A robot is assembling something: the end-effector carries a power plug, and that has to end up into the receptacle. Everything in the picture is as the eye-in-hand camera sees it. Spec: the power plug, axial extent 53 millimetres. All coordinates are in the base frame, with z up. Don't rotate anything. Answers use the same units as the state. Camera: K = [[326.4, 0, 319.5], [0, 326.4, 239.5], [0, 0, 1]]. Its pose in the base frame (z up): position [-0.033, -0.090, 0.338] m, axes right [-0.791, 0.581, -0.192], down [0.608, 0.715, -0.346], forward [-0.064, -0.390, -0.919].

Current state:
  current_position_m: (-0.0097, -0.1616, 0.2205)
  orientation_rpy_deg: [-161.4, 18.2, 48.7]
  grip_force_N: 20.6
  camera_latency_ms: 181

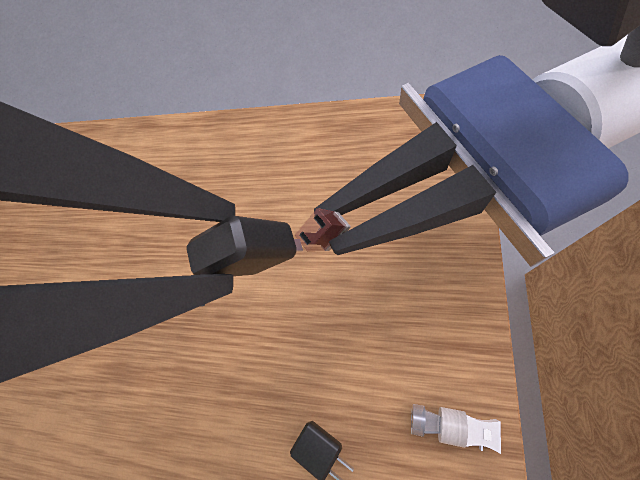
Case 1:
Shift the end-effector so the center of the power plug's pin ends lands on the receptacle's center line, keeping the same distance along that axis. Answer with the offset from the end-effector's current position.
(-0.0124, -0.0011, 0.0064)
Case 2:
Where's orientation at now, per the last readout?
[-161.4, 18.2, 48.7]
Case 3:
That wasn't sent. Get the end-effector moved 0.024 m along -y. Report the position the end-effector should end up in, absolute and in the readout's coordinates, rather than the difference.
(-0.0097, -0.1856, 0.2205)
